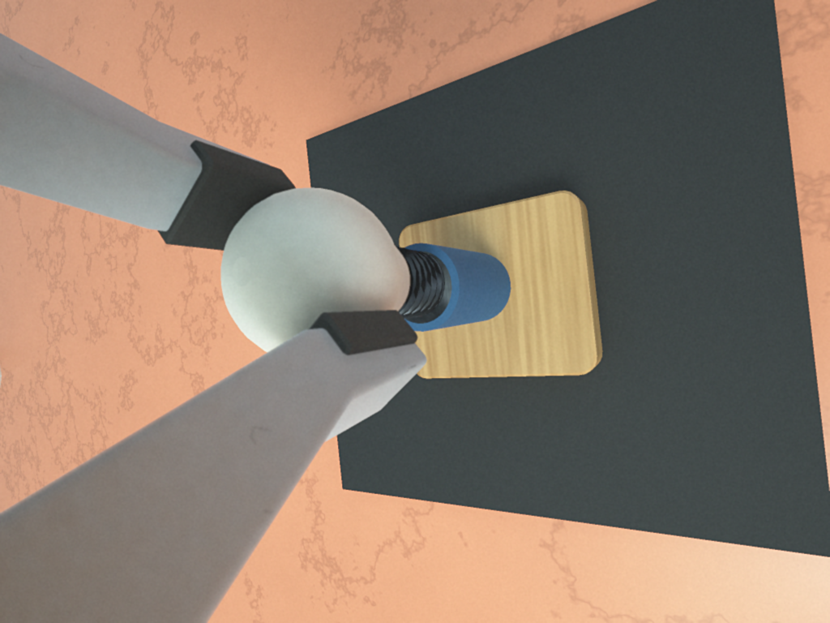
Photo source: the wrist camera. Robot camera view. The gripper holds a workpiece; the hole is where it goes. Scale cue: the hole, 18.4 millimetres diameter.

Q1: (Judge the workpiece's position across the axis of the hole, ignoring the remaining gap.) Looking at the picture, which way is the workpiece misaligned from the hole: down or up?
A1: Up
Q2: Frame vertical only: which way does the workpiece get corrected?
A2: Toward the bottom
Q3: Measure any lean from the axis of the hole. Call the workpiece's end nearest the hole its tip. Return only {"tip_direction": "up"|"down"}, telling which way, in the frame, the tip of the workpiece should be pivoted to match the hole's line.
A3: {"tip_direction": "up"}
